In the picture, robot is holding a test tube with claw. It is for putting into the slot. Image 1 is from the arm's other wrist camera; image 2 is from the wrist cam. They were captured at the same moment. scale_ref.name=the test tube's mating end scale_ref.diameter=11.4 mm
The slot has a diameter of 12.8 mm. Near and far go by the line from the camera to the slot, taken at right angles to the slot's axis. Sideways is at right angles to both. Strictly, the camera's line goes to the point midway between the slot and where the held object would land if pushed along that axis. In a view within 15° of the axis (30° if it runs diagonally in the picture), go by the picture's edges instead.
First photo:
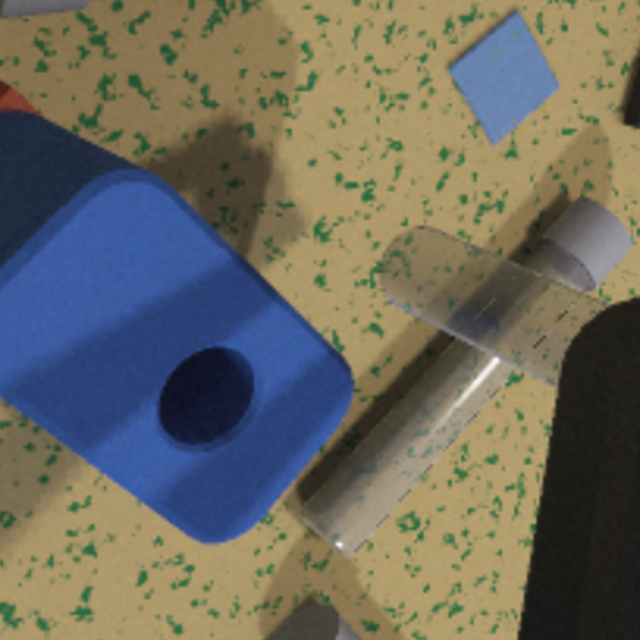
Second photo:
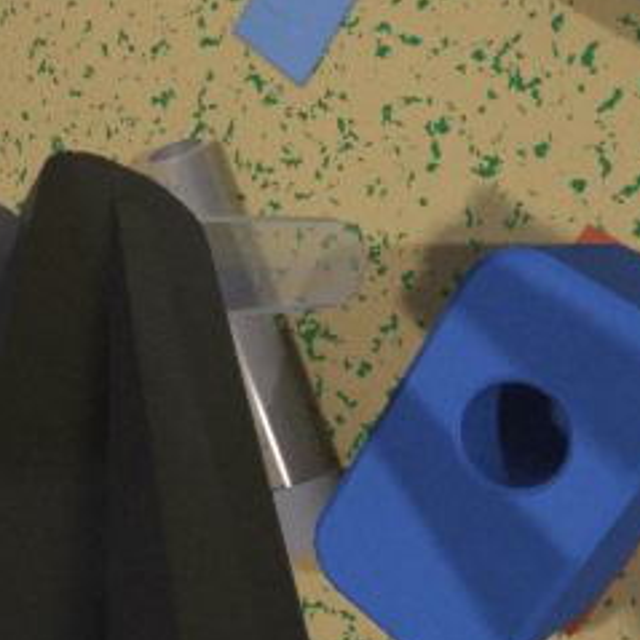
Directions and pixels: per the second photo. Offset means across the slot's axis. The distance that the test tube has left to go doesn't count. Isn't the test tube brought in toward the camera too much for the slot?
No
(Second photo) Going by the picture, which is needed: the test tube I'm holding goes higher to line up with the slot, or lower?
lower
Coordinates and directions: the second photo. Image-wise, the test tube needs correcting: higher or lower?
Lower
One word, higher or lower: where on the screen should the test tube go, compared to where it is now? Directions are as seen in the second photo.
lower
